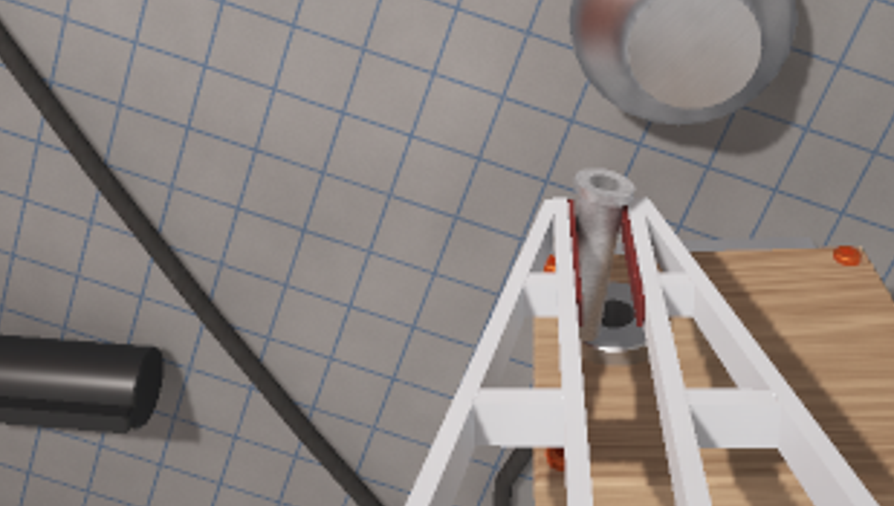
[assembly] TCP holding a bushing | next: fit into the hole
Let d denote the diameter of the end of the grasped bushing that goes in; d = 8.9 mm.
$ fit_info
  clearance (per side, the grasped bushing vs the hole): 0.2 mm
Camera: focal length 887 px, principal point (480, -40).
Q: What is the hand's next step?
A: Swing the bushing's tail end 12° left and 4° closer to the camera, pivoting on its tip. Shift the bushing 7.6 mm right and 9.6 mm farther from the camera. Then slide it straight in.

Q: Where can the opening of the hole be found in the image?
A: (613, 313)

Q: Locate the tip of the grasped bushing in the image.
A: (578, 328)

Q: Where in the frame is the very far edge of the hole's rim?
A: (612, 299)

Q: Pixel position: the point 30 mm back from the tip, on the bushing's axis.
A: (602, 197)

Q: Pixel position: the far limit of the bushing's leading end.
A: (578, 315)

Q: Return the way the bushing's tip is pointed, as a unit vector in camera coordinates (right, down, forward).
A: [-0.13, 0.97, 0.22]

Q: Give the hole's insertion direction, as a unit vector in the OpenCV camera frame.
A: [0.07, 0.96, 0.28]

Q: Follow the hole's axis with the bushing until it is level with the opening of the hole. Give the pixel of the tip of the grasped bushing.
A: (579, 343)
